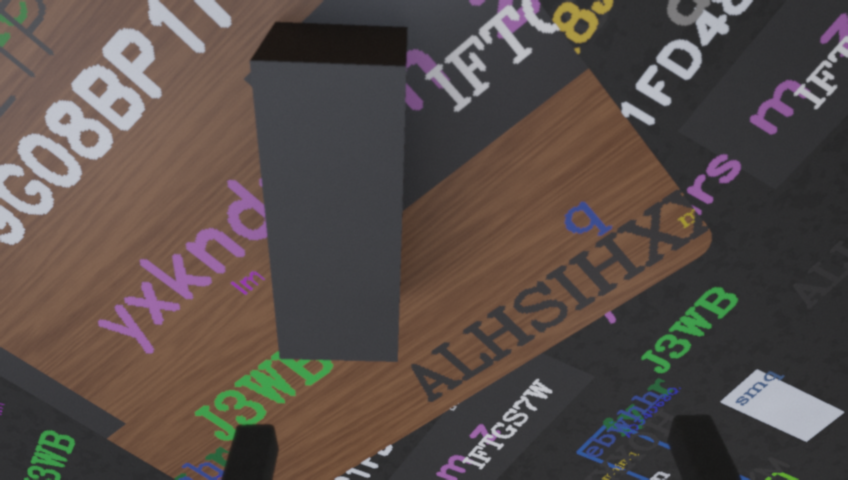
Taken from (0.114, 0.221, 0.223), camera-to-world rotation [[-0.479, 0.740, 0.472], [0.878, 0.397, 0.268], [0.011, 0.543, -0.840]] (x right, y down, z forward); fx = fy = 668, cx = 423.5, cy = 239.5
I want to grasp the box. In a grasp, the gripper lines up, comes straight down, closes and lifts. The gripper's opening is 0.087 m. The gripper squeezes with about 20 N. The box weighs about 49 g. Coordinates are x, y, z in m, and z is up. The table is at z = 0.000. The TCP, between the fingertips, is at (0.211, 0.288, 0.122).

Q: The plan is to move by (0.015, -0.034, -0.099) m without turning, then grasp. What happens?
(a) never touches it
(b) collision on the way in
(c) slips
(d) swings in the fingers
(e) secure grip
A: e
